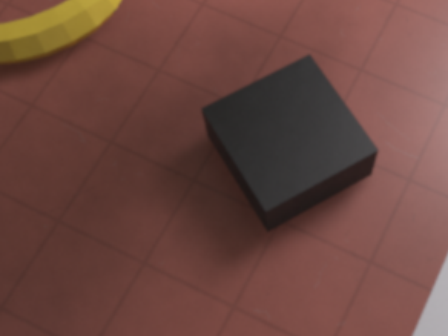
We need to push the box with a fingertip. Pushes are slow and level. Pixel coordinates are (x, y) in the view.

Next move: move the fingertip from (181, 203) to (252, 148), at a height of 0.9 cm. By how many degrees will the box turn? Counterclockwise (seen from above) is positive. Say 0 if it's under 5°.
-8
